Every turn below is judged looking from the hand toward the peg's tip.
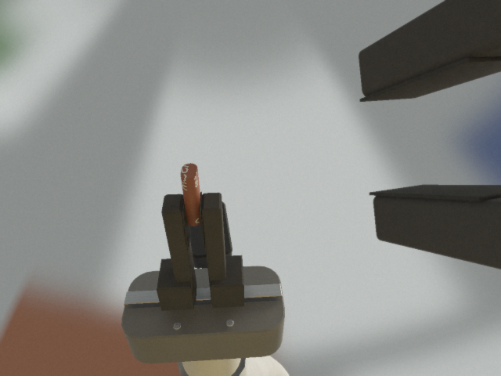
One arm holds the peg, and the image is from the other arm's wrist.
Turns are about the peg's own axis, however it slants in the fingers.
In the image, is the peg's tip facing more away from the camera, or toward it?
Toward
